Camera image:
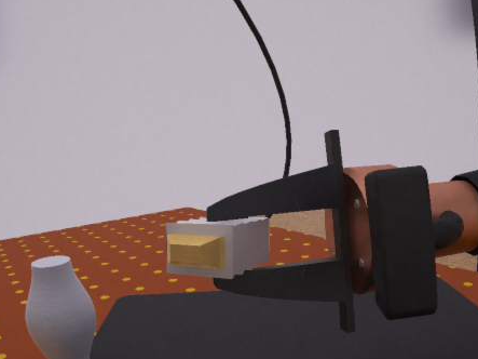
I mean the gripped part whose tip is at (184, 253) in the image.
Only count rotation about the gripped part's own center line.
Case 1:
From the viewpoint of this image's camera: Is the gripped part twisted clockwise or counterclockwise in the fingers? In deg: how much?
clockwise, 6 degrees
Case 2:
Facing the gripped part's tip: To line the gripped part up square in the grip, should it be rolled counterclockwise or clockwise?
counterclockwise
